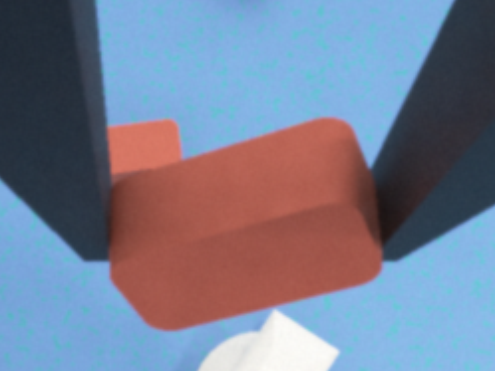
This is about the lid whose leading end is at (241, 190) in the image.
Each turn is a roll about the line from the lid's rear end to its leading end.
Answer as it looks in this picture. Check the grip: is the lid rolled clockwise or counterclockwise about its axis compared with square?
Counterclockwise
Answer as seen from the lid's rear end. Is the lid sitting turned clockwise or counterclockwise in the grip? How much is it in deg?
Counterclockwise, 24 degrees
